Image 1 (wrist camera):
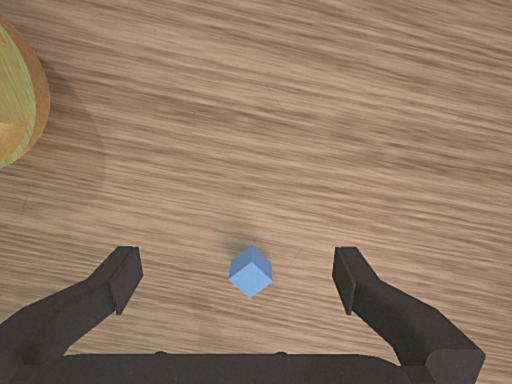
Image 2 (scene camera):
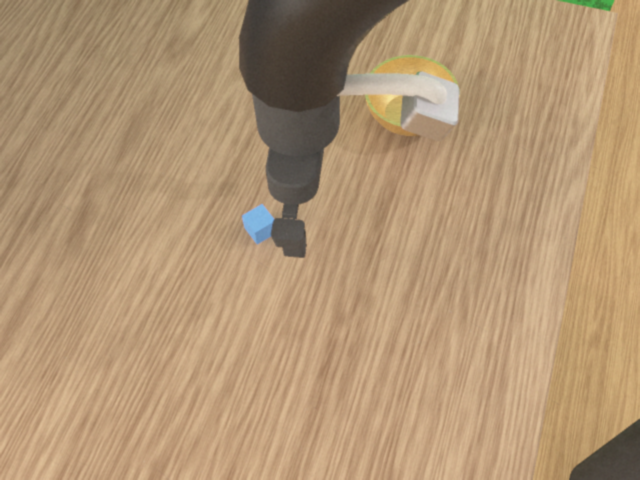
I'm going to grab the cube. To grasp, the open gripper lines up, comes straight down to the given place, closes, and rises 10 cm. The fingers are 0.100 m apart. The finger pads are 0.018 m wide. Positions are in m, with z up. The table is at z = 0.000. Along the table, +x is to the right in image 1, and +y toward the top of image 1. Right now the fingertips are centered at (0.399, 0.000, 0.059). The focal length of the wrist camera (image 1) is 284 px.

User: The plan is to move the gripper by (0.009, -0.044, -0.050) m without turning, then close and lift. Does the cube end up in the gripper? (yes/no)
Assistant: yes

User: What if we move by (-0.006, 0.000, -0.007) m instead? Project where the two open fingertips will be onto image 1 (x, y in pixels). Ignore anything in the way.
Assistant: (134, 253) and (318, 253)

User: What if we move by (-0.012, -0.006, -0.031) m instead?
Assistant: (141, 239) and (300, 239)
